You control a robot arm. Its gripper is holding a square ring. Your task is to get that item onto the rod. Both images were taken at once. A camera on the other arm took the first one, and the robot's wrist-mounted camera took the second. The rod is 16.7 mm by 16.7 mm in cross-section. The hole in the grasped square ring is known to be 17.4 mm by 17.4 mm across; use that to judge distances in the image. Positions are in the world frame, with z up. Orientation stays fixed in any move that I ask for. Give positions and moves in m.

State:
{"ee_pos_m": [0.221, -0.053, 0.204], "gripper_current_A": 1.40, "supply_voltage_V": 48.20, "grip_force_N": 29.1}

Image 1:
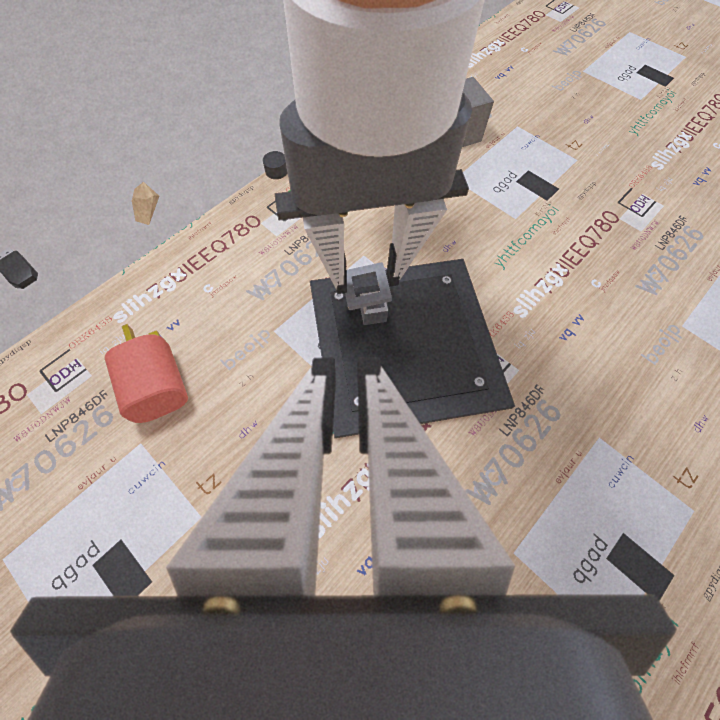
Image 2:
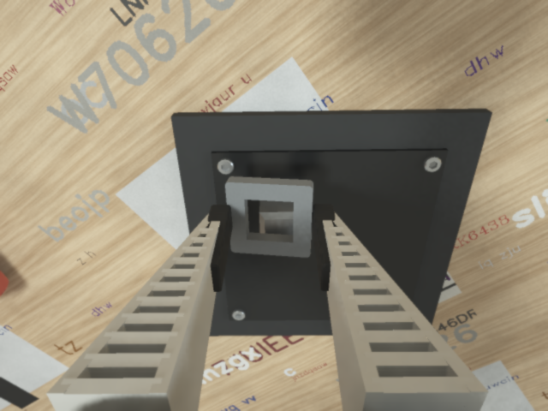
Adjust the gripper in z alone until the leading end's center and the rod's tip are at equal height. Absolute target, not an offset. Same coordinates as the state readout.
[0.221, -0.053, 0.202]
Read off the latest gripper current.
1.40 A
